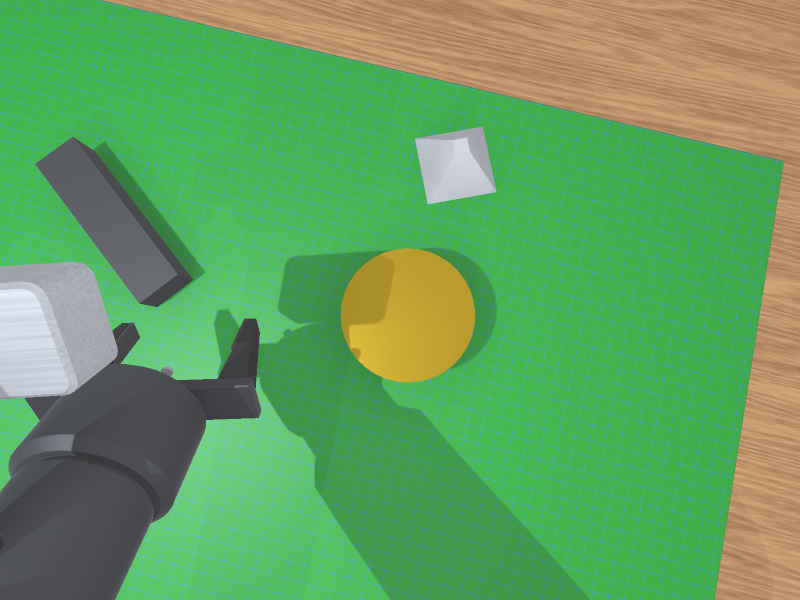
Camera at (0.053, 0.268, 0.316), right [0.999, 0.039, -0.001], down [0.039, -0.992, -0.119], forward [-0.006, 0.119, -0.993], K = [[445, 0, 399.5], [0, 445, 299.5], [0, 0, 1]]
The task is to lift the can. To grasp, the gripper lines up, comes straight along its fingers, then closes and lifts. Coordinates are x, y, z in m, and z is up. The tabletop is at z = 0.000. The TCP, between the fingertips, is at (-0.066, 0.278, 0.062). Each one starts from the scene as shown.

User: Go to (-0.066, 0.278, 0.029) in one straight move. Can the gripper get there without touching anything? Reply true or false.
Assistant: true

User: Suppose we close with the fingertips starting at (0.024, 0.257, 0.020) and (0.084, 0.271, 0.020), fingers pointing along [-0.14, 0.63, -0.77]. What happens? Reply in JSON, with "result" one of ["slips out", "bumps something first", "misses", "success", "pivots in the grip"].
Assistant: {"result": "bumps something first"}
